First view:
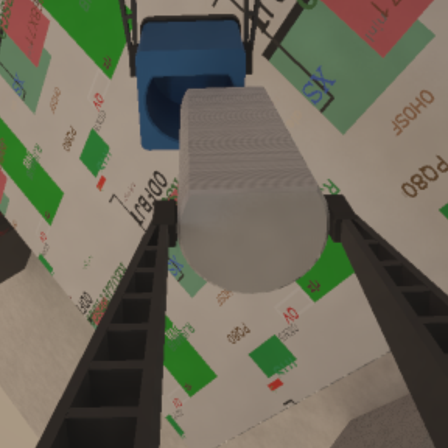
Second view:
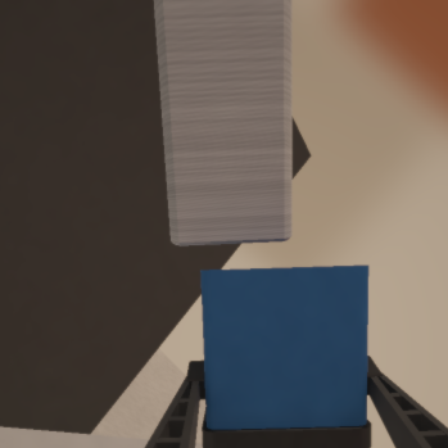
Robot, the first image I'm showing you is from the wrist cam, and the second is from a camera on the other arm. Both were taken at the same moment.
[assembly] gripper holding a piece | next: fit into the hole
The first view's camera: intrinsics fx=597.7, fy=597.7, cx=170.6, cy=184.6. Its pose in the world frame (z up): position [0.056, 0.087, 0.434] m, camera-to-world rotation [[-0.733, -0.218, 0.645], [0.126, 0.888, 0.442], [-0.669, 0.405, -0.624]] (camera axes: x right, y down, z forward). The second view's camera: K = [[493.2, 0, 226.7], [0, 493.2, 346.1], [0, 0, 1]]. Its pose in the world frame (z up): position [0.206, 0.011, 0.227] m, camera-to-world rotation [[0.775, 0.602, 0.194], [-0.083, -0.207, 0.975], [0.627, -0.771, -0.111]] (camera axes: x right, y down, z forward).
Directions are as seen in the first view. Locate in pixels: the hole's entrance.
[191, 102]
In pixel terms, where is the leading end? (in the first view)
[225, 112]
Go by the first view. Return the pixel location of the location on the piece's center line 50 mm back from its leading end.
[233, 147]
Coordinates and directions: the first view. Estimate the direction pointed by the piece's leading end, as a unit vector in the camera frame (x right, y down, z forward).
[0.02, -0.37, 0.93]
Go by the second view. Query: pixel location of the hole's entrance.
[277, 267]
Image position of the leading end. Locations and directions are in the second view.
[231, 240]
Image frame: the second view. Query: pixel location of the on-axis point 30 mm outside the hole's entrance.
[276, 174]
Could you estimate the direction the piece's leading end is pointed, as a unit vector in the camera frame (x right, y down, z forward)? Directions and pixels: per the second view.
[0.04, 0.96, 0.29]
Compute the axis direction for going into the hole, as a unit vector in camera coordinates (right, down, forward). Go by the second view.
[0.03, 0.99, 0.15]
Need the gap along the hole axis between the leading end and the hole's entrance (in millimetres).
9 mm
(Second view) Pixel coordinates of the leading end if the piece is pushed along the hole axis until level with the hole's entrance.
[232, 269]
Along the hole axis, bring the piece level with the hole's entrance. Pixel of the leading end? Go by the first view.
[224, 104]
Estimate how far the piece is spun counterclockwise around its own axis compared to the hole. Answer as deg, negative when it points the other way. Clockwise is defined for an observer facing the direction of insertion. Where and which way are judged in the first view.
1
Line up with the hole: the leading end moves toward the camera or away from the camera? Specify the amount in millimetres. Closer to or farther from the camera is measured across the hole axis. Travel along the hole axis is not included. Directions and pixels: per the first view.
Toward, 3 mm
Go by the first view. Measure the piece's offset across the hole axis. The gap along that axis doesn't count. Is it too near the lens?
No
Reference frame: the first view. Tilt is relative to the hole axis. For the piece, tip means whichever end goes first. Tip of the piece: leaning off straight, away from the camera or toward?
Away
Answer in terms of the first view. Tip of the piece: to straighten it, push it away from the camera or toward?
Toward
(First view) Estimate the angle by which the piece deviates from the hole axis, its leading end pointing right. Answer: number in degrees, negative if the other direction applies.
-1
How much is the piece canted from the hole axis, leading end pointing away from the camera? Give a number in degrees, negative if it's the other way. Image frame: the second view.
8
